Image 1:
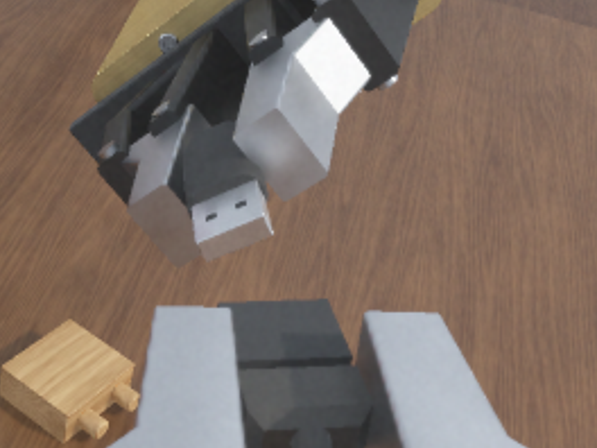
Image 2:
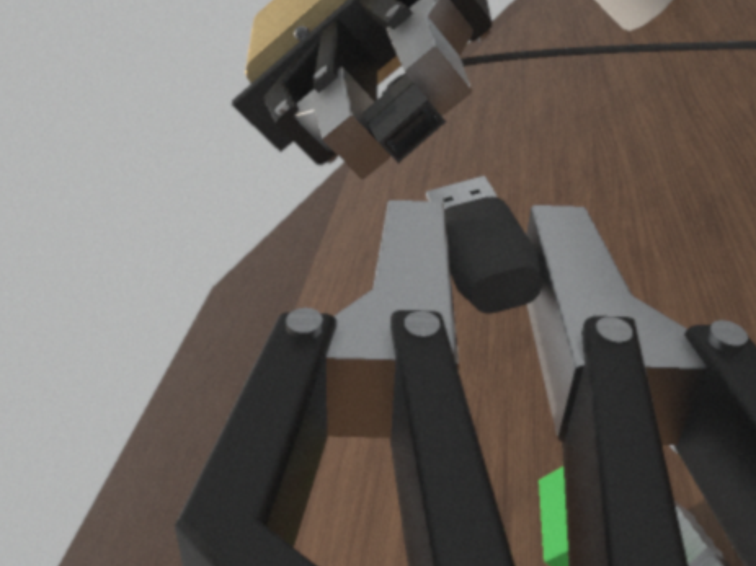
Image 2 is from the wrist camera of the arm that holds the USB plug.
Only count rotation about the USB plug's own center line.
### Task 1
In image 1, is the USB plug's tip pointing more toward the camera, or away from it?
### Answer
Toward
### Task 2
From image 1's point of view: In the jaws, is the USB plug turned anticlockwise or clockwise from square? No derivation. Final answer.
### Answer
Clockwise
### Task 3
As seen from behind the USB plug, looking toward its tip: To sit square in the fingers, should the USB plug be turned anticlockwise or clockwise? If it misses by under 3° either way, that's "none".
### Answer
Clockwise
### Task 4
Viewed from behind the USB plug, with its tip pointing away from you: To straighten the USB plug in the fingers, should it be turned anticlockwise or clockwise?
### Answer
Clockwise
